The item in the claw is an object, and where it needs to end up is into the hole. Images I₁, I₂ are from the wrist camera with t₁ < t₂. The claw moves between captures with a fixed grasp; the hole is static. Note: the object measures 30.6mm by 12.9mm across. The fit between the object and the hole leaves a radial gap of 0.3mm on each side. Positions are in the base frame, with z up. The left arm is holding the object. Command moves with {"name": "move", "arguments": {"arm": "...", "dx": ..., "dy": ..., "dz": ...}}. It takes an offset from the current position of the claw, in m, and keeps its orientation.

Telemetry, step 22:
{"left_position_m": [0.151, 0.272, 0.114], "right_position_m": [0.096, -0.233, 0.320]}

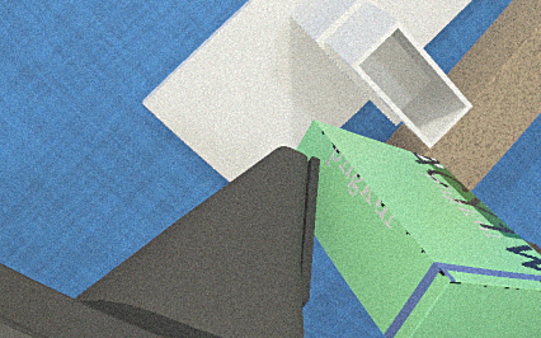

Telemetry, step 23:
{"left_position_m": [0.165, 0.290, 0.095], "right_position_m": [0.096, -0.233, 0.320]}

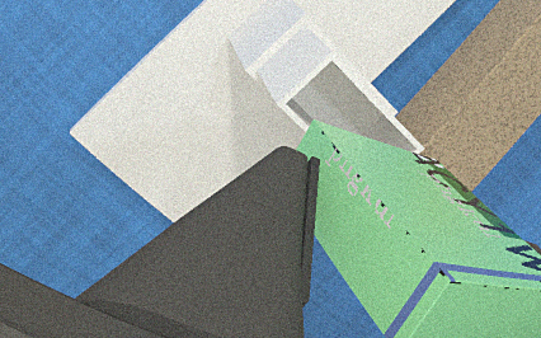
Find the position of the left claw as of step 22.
[0.151, 0.272, 0.114]
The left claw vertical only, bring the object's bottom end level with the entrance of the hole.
{"name": "move", "arguments": {"arm": "left", "dx": 0.000, "dy": 0.000, "dz": -0.024}}
